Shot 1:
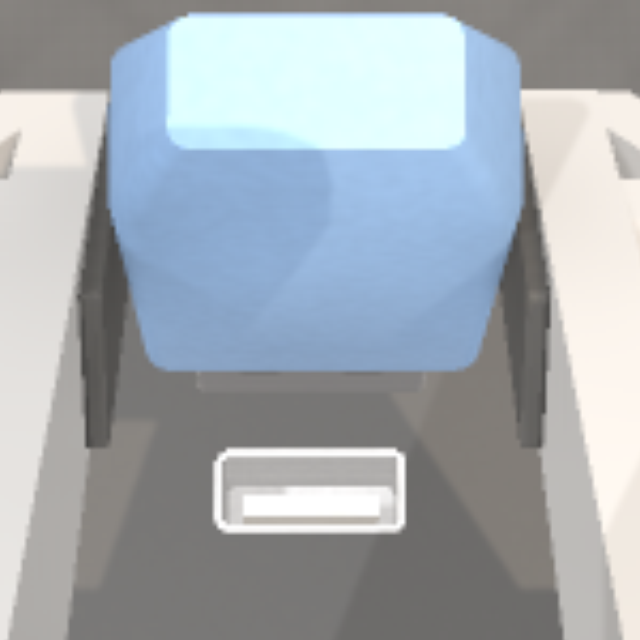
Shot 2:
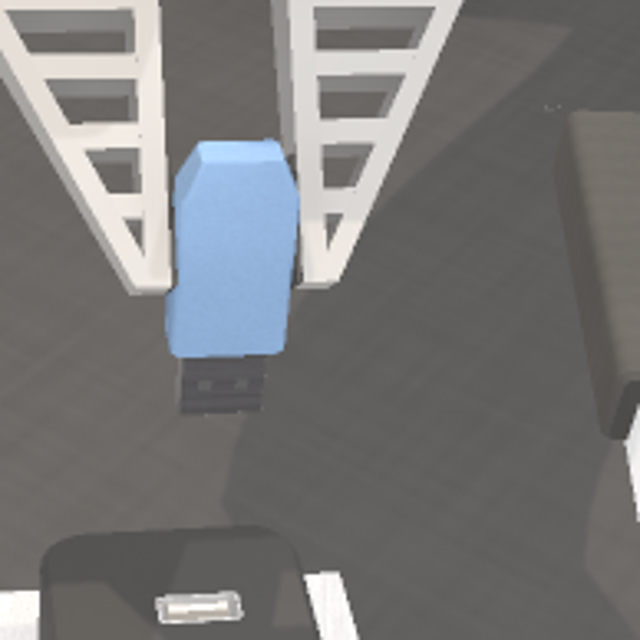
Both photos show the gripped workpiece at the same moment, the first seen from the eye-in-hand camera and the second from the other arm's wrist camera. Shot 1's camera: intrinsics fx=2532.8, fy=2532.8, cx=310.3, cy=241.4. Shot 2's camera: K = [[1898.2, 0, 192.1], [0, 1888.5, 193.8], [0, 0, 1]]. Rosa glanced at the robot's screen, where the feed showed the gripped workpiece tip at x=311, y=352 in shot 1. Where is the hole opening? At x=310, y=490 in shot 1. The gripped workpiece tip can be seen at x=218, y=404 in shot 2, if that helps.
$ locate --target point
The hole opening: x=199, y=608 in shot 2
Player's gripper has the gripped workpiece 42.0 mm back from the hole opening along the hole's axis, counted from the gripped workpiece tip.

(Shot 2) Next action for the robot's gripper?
It's lined up and straight, so guide it straight in.
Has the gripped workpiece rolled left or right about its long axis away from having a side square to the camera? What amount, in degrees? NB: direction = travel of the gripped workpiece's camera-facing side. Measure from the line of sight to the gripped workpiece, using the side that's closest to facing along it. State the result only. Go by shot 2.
Right, 12.2°
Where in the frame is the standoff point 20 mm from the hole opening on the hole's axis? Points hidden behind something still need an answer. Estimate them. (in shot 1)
x=311, y=433
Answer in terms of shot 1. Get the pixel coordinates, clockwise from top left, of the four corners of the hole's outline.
x=222, y=456, x=398, y=456, x=399, y=525, x=222, y=525
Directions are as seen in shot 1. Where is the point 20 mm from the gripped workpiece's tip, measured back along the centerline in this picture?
x=313, y=253
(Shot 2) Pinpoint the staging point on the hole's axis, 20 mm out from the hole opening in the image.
x=207, y=515
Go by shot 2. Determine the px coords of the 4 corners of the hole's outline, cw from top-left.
x=158, y=599, x=235, y=594, x=240, y=617, x=162, y=621
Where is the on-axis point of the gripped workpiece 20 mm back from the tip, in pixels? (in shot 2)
x=227, y=295
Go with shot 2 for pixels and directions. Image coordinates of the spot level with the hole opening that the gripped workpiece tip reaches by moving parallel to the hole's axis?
x=199, y=608
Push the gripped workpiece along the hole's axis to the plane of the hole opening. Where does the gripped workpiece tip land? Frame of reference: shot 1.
x=310, y=490
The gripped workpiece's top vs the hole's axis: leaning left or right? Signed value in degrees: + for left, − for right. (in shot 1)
-0.2
